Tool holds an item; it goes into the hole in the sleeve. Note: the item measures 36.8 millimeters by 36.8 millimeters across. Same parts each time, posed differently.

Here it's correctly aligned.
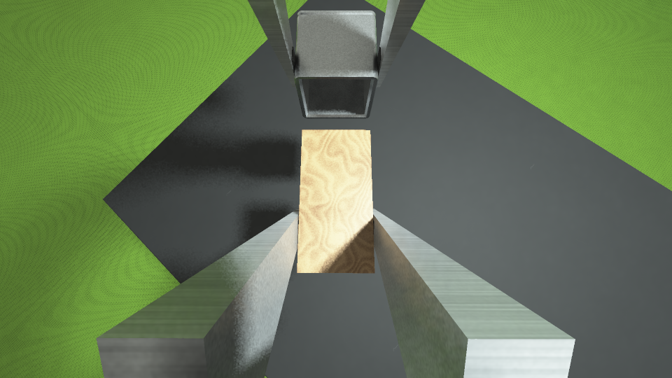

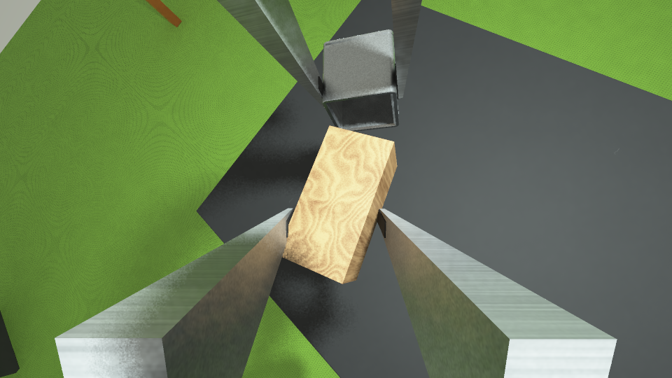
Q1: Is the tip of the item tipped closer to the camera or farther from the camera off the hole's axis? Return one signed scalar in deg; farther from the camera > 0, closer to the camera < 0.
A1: -2
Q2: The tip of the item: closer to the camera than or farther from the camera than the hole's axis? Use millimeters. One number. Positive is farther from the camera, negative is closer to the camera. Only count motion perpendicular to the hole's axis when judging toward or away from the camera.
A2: -21.3

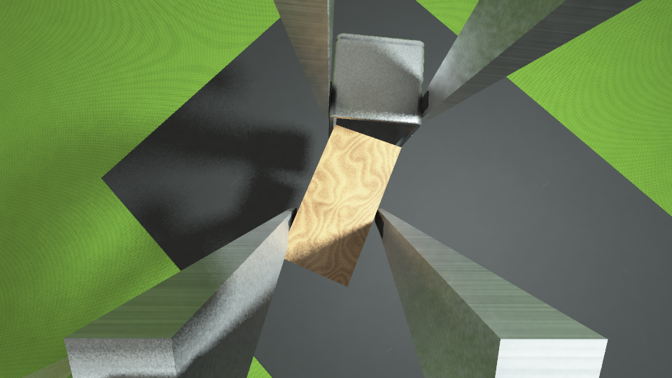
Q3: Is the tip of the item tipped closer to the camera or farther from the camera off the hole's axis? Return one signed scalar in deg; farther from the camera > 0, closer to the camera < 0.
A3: 2
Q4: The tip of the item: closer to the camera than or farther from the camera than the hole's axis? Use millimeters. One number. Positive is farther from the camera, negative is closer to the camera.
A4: 3.0

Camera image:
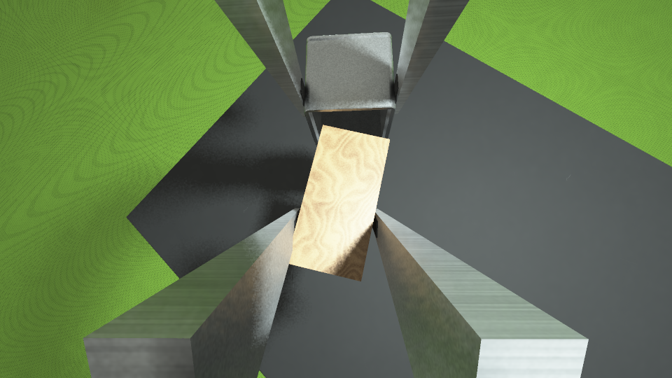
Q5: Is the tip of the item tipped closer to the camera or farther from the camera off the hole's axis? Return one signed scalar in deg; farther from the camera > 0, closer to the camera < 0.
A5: 0
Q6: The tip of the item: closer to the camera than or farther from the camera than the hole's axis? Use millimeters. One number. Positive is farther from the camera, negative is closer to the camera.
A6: 6.7
